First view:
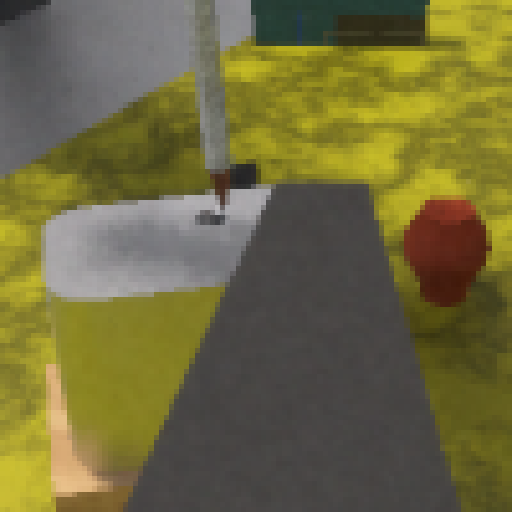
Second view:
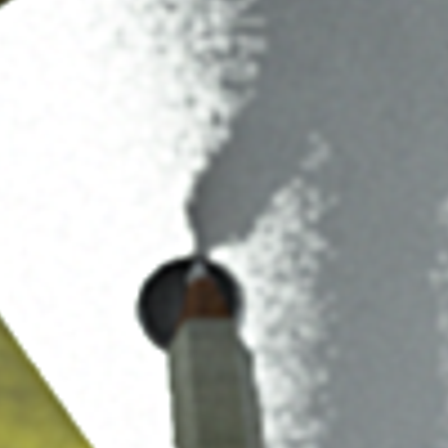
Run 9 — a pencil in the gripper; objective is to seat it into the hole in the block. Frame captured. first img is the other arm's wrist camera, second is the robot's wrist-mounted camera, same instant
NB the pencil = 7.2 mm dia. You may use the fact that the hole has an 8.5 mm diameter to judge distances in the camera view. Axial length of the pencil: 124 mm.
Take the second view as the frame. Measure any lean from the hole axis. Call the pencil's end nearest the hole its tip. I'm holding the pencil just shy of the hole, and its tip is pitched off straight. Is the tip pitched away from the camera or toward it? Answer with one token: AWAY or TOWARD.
TOWARD
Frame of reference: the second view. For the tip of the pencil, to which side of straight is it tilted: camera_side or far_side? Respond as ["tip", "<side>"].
["tip", "camera_side"]
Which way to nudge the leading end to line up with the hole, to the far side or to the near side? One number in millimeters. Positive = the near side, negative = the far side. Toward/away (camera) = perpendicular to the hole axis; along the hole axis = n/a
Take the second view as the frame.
-4
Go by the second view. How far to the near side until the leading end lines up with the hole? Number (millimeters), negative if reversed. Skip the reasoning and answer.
-4
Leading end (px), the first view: (225, 216)
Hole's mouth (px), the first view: (211, 217)
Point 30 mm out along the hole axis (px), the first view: (206, 115)
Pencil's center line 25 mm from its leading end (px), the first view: (215, 131)
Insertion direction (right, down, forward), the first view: [-0.01, 0.87, 0.50]
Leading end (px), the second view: (199, 264)
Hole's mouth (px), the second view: (189, 308)
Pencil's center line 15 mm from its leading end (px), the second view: (209, 355)
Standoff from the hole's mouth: 1 mm
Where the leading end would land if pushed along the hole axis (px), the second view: (198, 258)
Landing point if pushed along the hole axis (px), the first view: (225, 220)
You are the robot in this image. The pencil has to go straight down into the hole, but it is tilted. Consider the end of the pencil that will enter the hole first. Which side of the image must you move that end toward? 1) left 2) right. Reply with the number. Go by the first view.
1
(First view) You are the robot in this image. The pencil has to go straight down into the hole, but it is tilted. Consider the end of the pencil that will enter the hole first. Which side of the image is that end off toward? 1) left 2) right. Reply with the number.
2
